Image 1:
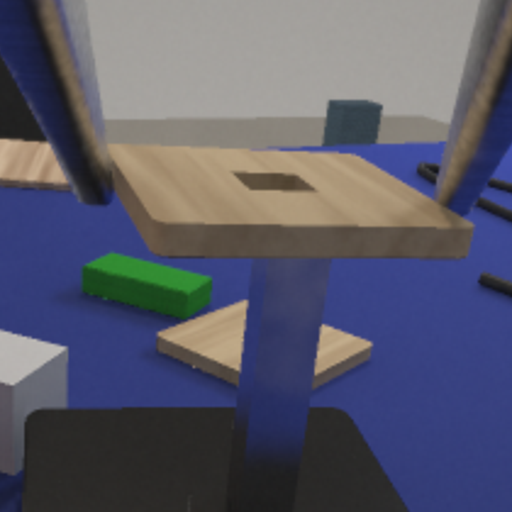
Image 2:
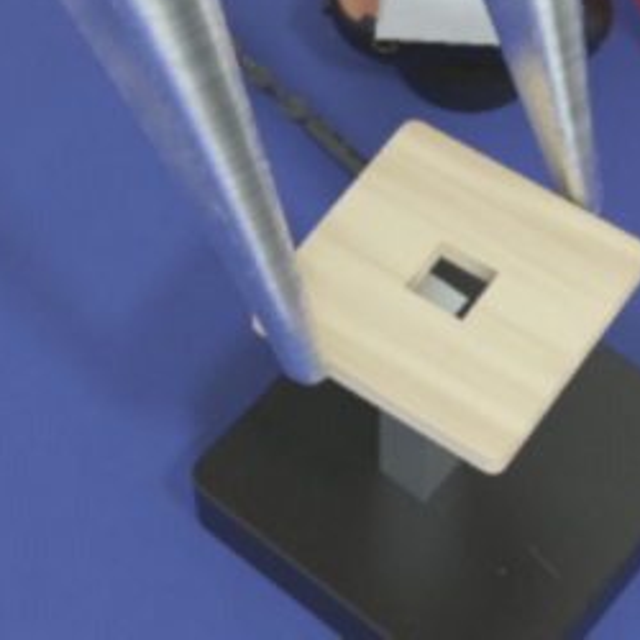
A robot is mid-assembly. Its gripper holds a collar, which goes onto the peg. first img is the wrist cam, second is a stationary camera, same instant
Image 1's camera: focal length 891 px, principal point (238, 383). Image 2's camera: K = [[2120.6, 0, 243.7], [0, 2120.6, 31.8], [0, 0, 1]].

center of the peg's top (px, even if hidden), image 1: (296, 219)
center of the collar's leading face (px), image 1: (270, 211)
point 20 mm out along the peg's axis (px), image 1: (314, 82)
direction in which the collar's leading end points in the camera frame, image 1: [-0.10, 0.89, 0.44]
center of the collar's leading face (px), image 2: (450, 295)
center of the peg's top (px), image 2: (423, 302)
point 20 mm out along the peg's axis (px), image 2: (425, 229)
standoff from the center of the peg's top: 0 mm
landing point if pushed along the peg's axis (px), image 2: (450, 297)
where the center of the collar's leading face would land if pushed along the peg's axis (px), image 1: (269, 213)
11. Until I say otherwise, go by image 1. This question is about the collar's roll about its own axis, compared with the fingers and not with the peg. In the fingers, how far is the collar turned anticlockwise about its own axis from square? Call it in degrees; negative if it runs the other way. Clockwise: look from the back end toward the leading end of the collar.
18
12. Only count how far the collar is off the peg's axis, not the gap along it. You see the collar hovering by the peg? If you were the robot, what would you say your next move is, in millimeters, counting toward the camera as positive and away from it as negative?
+2 mm
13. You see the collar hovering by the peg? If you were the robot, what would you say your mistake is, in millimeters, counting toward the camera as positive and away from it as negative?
-2 mm
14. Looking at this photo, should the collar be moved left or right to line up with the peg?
It should be moved right.
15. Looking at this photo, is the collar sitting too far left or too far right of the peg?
It's sitting too far left.
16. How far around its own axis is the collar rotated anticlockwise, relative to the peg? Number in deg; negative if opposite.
5
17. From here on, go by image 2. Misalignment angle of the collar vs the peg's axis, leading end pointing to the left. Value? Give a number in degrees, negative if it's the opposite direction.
0
